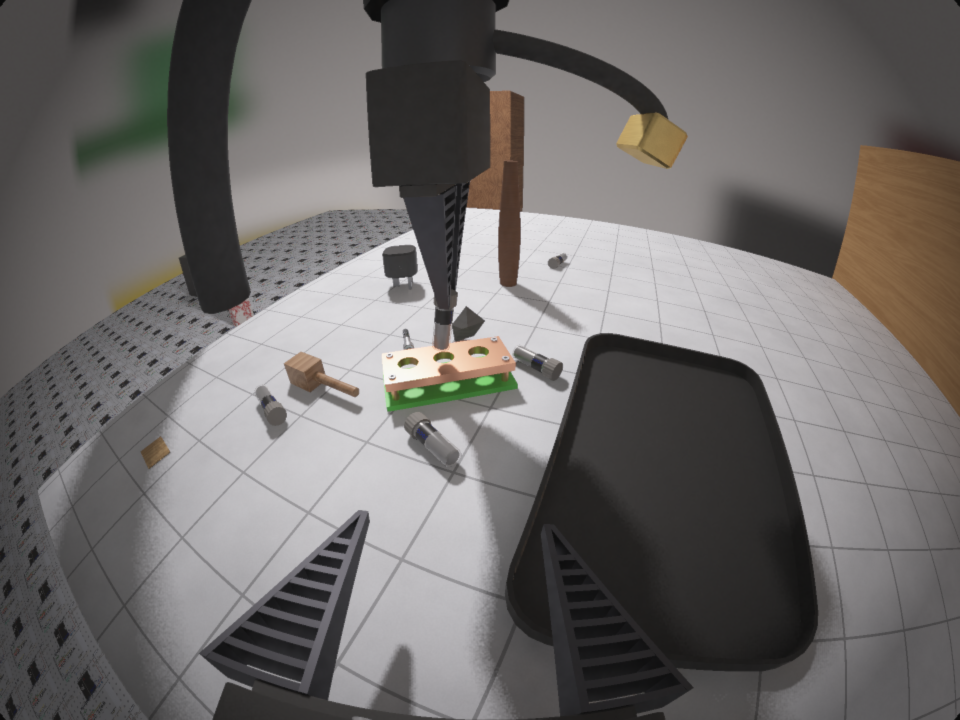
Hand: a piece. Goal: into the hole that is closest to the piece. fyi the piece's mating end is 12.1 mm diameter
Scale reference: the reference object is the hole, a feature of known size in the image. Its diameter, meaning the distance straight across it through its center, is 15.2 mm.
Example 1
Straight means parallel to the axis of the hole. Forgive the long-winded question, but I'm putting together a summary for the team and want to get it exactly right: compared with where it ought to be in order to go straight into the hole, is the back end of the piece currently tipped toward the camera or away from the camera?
Away
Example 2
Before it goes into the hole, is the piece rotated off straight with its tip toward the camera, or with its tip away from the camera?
It's rotated with its tip toward the camera.
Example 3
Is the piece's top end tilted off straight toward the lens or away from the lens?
Away from the lens, 5 degrees.
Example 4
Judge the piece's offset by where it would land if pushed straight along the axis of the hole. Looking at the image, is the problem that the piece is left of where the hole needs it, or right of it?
It's left of it.
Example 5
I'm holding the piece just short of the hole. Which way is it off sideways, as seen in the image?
Left.
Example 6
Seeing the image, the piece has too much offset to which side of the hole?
The left
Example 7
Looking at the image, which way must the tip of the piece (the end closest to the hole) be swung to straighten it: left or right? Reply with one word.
right
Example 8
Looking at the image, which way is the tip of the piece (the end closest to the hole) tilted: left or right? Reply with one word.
left
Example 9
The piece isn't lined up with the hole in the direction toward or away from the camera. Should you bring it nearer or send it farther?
Farther
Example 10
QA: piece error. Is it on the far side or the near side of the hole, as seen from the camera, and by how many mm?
Near side, 4.6 mm
